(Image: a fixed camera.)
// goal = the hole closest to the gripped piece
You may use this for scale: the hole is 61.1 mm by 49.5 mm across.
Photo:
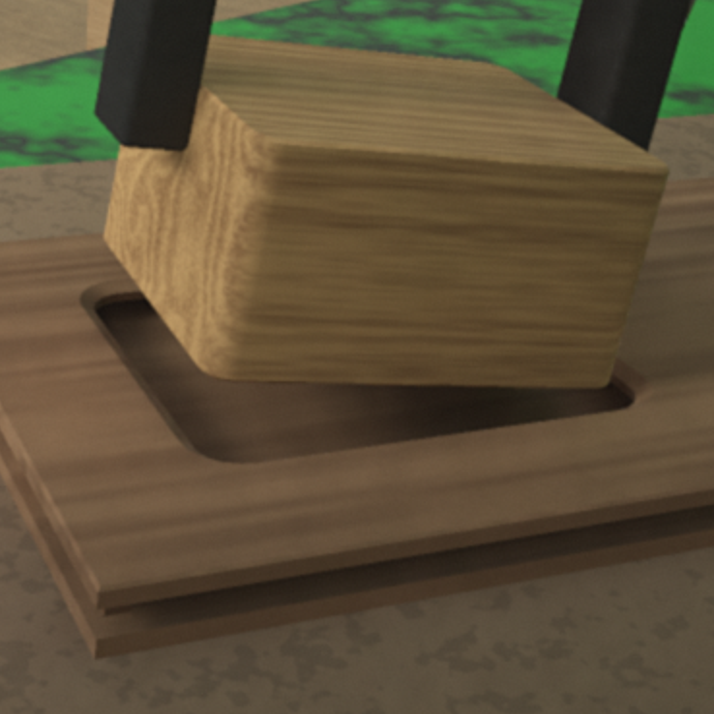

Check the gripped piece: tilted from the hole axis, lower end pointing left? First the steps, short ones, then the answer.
Lower end at (346, 309)
30 mm back along its center line: (396, 96)
If it were straight, that would be at (366, 96)
The difference has a component of 29.8 px right
At about 7.83 px/mm, that's 29.8 / 7.83 = 3.8 mm
Its rear end leans asin(3.8 / 30) = 7° that way, so its lower end points left
So: yes
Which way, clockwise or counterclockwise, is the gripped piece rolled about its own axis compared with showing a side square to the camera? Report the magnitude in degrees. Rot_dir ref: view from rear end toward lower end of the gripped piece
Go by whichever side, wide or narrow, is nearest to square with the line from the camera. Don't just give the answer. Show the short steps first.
Across its lower end, its midline runs from (146, 301) to (528, 315)
Square to the camera, that would run from (140, 259) to (558, 360)
So it's rolled about 30° counterclockwise
So: counterclockwise, 30°
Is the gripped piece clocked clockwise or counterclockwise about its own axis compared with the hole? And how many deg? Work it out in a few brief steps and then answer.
Across its lower end, its midline runs from (146, 301) to (528, 315)
Matched to the hole, that would run from (148, 303) to (526, 314)
So it's rolled about 1° clockwise
So: clockwise, 1°
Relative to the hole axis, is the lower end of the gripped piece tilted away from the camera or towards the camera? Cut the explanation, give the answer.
towards
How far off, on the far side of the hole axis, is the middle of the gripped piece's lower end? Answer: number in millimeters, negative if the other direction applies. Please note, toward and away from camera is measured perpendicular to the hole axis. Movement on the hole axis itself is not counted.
0.6
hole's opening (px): (355, 340)
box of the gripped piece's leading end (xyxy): [96, 233, 618, 391]
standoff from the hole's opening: 4.2 mm
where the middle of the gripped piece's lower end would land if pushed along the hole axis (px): (344, 337)
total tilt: 8°
